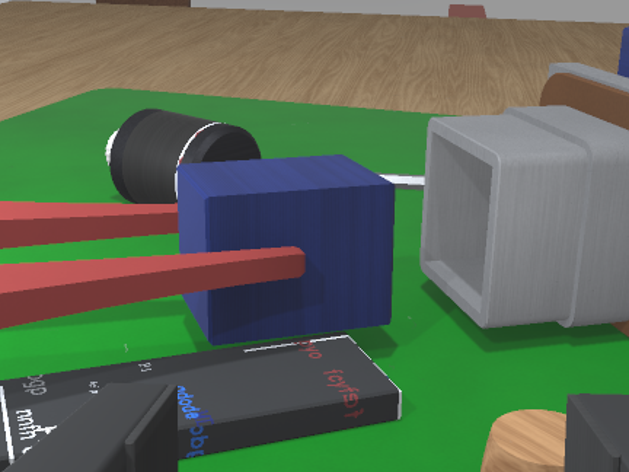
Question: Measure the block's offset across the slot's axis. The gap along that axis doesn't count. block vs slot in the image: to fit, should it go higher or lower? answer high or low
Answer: high
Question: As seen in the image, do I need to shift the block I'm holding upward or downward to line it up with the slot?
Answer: upward
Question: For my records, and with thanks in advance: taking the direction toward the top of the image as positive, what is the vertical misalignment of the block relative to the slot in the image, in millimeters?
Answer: -2.9 mm
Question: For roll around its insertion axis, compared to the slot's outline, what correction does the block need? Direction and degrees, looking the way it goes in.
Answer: Clockwise 3°
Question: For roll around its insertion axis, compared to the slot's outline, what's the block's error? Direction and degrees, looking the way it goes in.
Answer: Counterclockwise 3°
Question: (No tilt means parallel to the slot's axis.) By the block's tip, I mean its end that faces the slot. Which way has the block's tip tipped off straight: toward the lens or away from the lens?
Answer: Away from the lens, by 3°.
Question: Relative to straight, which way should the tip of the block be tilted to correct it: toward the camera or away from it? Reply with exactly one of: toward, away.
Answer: toward
